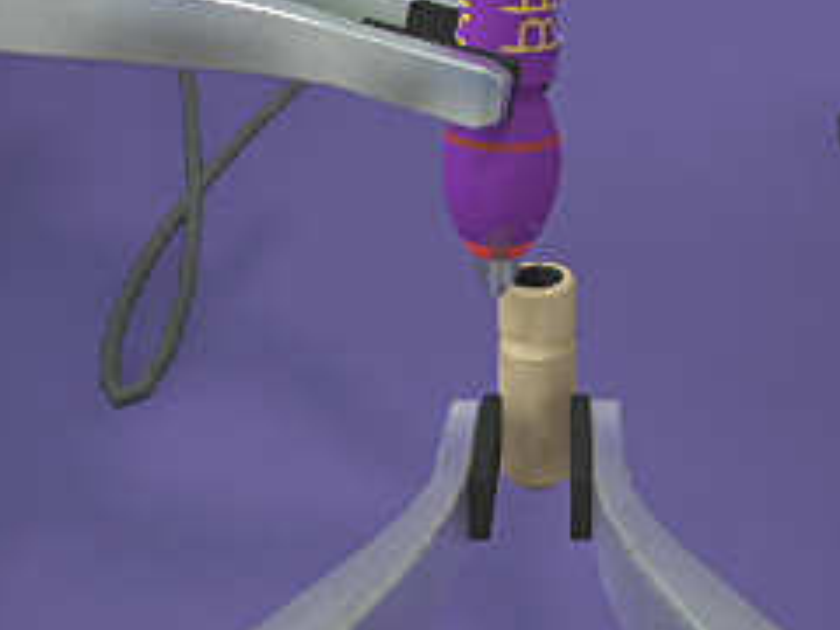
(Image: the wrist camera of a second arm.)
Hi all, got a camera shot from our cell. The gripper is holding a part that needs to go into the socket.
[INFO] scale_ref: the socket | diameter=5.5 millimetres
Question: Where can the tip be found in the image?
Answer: (495,293)
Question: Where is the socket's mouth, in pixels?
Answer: (536,276)
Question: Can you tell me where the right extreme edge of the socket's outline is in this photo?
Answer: (561,275)
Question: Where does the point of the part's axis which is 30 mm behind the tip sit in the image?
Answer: (508,16)
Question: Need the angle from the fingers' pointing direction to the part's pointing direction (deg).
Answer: 81.1°
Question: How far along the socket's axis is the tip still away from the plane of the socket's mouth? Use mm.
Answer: 0 mm
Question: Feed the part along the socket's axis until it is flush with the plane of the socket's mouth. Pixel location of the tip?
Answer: (495,294)
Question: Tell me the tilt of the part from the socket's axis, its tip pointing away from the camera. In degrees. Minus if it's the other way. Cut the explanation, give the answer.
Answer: -1.9
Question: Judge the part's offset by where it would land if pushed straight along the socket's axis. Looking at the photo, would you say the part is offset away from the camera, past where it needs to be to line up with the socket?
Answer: No
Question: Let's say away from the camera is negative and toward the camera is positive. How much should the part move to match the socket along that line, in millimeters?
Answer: -4 mm
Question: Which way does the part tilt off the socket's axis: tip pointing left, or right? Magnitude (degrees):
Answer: left, 3.0°
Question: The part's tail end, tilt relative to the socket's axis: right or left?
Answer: right
